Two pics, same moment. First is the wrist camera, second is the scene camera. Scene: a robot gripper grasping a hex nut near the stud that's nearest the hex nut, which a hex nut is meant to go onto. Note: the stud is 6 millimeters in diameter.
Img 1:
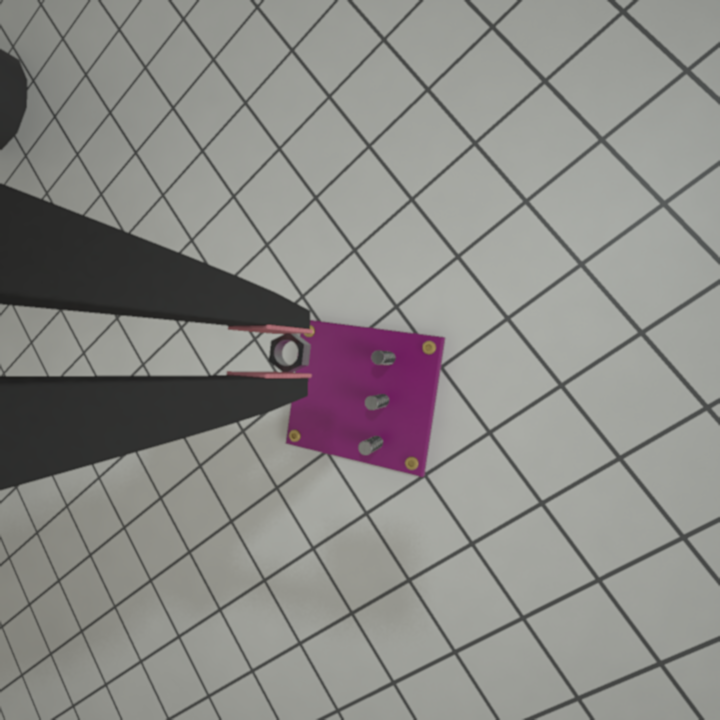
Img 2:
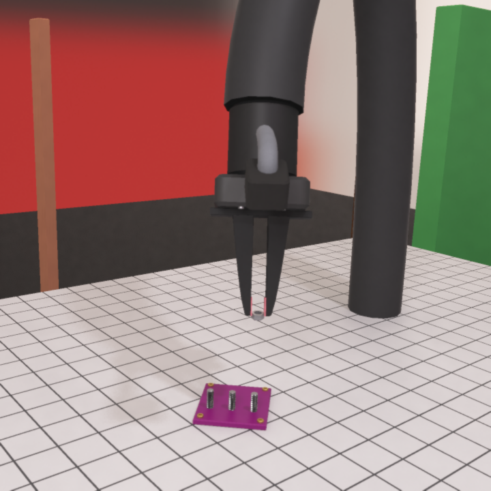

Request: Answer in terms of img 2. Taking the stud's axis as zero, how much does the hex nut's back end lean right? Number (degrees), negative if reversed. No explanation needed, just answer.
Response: +1
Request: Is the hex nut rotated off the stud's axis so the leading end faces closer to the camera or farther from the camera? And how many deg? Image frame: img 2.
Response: farther, 6 degrees
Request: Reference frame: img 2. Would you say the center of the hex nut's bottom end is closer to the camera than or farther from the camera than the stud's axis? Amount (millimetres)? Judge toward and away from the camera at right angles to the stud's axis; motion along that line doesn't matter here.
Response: farther, 2.3 mm
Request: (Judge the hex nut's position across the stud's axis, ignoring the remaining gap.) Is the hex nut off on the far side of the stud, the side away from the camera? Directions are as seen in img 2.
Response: Yes
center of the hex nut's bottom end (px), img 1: (293, 353)
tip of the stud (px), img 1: (377, 357)
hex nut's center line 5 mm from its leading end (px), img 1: (286, 352)
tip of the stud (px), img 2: (254, 393)
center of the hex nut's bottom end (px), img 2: (257, 318)
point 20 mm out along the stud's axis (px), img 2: (255, 372)
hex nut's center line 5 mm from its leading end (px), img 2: (257, 312)
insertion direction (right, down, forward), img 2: [-0.04, 0.97, 0.24]
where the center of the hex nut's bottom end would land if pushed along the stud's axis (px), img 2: (254, 392)
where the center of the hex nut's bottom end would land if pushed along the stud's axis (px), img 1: (372, 357)
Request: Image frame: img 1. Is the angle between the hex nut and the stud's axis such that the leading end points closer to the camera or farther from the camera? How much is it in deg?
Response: farther, 6 degrees
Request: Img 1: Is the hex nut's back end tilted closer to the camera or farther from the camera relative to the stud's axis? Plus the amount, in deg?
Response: closer, 6 degrees
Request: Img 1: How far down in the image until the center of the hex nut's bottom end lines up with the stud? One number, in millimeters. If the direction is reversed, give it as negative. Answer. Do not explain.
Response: -0.2
